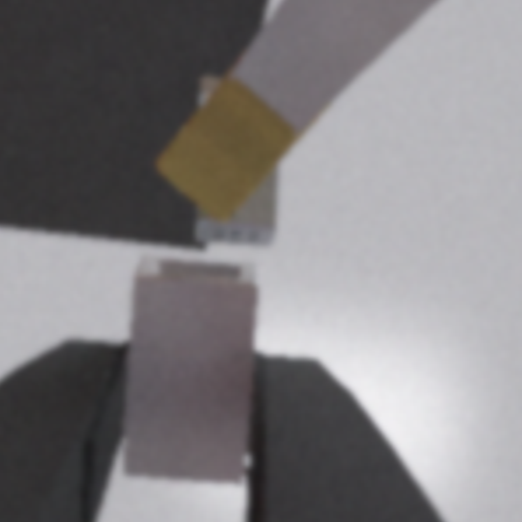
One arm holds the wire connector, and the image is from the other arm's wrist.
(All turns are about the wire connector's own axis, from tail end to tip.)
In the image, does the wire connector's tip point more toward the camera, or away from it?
Toward
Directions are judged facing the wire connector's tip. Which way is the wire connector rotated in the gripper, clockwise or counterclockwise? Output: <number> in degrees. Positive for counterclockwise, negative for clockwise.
-31.9
